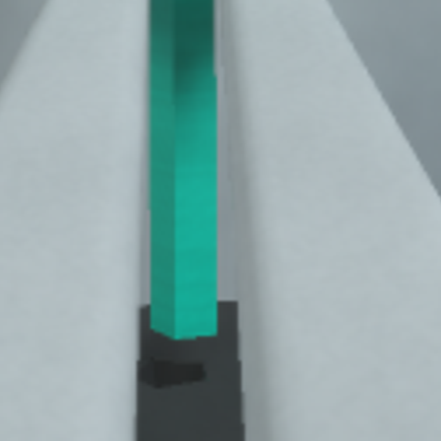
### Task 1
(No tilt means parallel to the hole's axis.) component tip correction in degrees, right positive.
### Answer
2
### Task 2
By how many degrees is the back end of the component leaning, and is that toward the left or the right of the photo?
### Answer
2°, toward the right.
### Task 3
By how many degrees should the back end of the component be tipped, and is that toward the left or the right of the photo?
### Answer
2°, toward the left.
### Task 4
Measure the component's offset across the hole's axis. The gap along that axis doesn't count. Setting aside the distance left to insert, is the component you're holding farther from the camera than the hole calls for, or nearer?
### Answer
Farther
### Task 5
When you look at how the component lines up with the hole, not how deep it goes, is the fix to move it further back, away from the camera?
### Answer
No
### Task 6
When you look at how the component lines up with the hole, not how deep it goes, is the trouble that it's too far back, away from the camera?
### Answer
Yes
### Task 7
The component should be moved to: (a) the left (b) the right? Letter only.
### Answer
a
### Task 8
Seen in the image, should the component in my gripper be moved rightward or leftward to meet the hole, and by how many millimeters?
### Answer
Leftward, 1.9 mm
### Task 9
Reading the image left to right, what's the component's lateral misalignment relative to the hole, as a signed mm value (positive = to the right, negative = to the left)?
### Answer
+1.9 mm
